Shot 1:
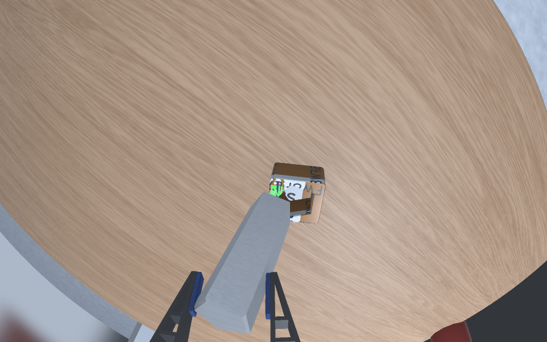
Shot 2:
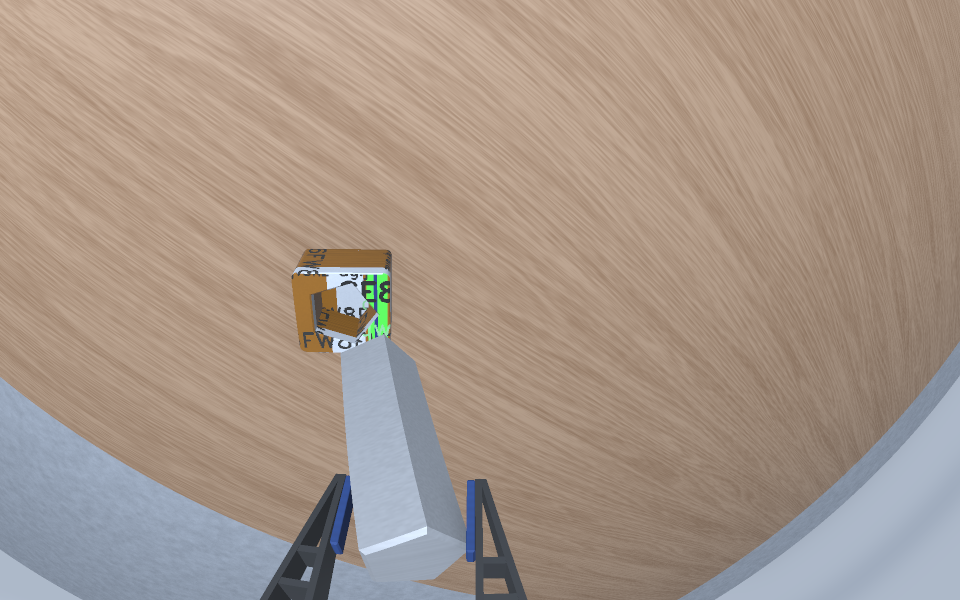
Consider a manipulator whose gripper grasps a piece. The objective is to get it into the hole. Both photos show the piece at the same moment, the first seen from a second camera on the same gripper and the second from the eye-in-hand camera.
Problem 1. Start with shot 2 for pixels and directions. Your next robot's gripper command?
Swing the piece's back end 8° left, pivoting on its tip. Roll it 5° clockwise, as seen from its back end. Shift the piece 16 mm left and 5 mm toward the camera. Then guide it straight in.
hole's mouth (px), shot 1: [295, 202]
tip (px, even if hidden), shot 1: [272, 209]
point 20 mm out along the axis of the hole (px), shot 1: [293, 220]
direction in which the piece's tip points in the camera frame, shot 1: [0.27, -0.47, 0.84]
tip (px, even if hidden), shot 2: [375, 365]
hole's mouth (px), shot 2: [342, 315]
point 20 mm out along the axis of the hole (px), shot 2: [335, 344]
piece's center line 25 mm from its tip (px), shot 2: [383, 411]
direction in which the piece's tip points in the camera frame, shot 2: [-0.27, -0.48, 0.83]
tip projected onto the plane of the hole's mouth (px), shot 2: [378, 332]
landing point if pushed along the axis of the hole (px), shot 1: [276, 191]
